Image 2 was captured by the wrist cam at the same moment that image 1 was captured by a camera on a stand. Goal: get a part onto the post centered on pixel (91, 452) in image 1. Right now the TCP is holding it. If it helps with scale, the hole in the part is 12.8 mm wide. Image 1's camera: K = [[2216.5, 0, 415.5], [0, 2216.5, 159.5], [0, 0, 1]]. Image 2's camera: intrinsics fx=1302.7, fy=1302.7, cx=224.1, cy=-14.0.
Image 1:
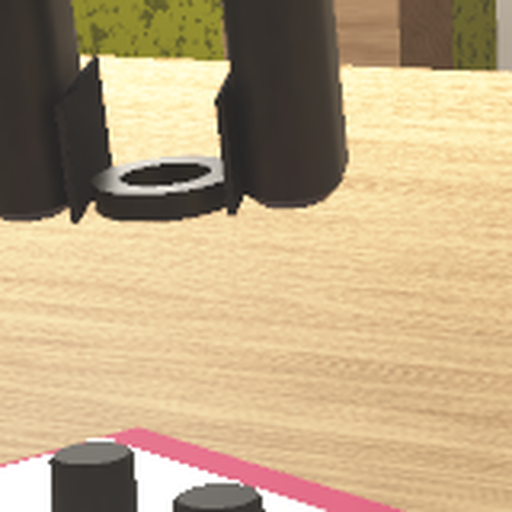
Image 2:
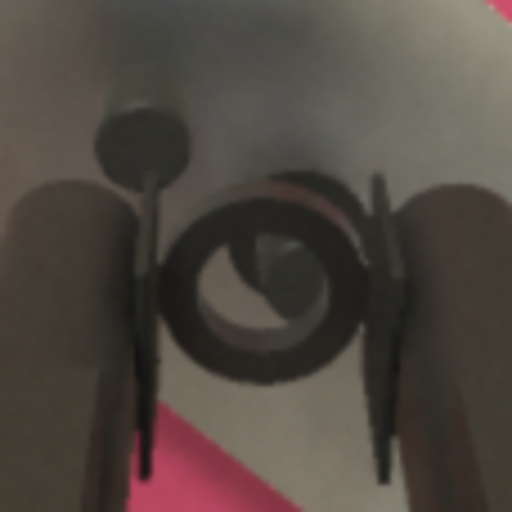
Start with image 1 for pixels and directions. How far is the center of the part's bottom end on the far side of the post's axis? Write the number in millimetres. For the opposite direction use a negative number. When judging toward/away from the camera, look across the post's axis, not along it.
-3.1
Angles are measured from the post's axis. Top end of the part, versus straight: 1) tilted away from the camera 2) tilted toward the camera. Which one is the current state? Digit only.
2
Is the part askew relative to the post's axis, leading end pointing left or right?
Right
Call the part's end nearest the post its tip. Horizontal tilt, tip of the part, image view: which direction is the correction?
Left
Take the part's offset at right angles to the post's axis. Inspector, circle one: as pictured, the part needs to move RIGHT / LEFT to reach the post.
Left
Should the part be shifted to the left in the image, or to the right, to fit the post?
It should be shifted to the left.
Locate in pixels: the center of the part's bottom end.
(168, 202)
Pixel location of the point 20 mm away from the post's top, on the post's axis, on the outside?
(84, 316)
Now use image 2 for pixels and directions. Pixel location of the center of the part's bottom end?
(262, 272)
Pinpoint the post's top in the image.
(143, 149)
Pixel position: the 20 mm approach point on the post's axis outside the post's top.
(138, 209)
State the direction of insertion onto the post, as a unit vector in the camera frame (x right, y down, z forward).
[-0.04, -0.21, 0.98]
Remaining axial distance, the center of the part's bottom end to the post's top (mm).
36.2 mm
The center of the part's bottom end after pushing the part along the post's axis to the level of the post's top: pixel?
(243, 150)
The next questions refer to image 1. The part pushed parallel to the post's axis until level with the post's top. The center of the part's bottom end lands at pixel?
(179, 453)
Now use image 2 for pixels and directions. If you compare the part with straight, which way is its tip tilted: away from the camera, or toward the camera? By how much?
Toward the camera, 4 degrees
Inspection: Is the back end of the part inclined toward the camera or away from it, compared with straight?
The back end is inclined 4° away from the camera.
